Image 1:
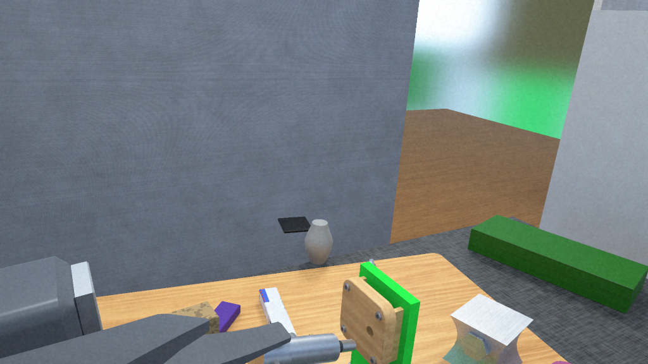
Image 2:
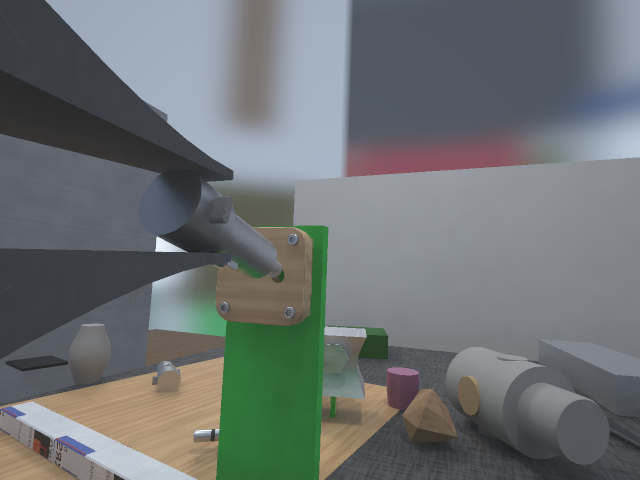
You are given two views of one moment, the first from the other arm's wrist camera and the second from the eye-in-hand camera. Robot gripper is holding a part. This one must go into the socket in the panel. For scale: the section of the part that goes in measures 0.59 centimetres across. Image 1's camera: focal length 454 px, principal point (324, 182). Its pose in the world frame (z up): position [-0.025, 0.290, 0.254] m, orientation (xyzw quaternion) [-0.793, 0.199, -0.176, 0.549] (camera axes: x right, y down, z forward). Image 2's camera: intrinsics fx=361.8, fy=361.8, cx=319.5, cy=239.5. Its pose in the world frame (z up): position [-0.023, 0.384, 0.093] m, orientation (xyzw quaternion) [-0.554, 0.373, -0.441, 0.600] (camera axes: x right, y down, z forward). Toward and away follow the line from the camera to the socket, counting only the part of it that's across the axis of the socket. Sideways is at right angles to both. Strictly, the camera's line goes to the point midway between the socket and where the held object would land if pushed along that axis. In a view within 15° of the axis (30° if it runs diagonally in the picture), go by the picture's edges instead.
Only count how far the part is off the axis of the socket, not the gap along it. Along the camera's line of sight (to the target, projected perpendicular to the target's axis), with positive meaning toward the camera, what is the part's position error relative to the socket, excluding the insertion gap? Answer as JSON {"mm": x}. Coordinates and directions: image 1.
{"mm": 5.9}
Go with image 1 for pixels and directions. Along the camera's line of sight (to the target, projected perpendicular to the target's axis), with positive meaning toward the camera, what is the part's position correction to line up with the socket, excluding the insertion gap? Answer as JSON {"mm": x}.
{"mm": -5.9}
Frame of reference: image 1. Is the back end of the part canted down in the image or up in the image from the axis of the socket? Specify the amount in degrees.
up, 10 degrees
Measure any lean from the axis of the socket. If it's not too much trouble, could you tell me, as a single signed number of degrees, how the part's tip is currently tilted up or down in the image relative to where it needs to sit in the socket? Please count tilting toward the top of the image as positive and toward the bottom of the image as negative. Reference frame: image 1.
-10°
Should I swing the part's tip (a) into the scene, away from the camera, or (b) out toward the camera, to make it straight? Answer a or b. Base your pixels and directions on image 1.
b
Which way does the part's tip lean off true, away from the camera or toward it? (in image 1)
Away
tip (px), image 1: (353, 344)
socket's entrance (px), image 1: (369, 331)
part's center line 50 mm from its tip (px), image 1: (267, 354)
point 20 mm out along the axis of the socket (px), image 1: (339, 342)
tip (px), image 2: (275, 270)
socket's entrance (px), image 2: (277, 275)
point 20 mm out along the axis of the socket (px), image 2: (252, 274)
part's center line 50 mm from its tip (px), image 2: (186, 211)
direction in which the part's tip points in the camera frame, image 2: [0.32, 0.35, 0.88]
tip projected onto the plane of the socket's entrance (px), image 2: (292, 271)
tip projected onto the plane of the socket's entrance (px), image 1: (377, 336)
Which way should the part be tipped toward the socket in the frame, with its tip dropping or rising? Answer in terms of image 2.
rising
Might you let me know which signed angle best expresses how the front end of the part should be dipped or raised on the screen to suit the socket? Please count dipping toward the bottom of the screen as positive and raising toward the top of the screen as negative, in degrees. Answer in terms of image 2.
-14°
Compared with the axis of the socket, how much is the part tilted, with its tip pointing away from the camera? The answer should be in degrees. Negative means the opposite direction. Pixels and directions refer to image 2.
-1
